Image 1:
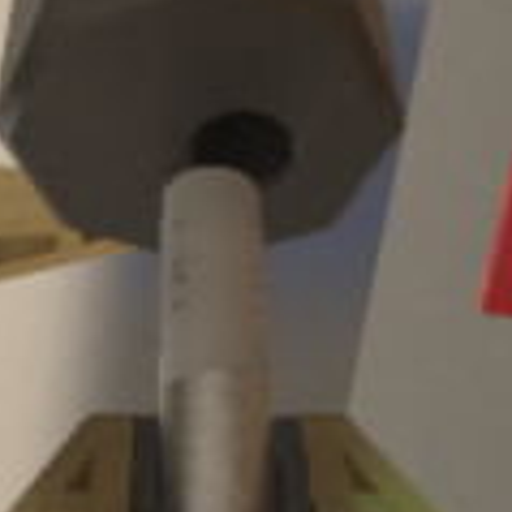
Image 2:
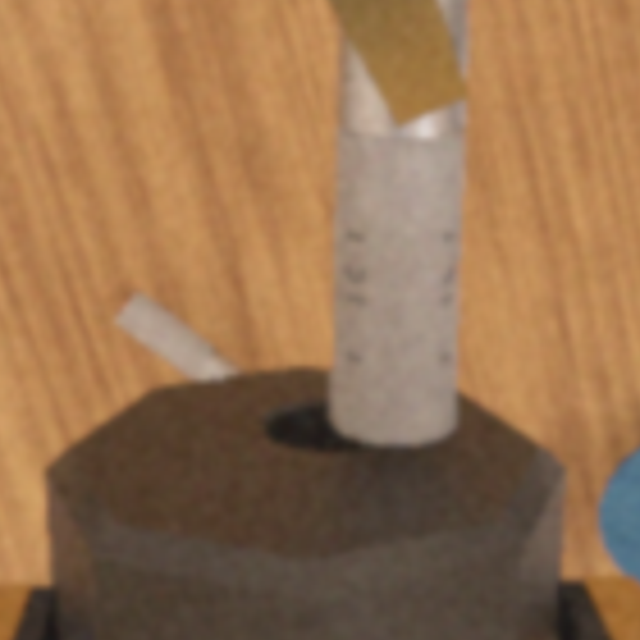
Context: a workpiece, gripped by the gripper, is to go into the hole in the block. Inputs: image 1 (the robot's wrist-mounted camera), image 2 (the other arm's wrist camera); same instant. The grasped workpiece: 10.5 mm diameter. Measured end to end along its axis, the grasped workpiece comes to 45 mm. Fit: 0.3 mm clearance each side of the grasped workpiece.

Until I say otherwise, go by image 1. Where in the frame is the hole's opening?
(242, 152)

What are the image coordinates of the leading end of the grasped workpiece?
(211, 197)

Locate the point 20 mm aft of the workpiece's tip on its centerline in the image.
(214, 351)

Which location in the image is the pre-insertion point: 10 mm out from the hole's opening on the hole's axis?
(246, 222)

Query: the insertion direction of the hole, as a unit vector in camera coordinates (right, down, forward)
[0.01, -0.63, 0.77]

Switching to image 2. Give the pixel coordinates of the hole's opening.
(326, 424)

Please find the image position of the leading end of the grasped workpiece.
(393, 423)

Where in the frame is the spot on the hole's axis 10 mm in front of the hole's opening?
(326, 315)

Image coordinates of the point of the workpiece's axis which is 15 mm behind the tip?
(397, 254)

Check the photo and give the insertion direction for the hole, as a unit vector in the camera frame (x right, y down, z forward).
[0.01, 0.98, 0.21]

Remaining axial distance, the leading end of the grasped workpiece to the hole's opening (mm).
1.4 mm

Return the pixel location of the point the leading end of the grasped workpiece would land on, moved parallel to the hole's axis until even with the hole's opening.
(392, 438)

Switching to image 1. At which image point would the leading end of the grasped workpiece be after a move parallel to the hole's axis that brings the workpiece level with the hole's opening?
(210, 188)

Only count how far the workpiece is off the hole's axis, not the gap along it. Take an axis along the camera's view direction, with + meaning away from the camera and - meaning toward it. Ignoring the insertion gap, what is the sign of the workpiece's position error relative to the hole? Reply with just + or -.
+
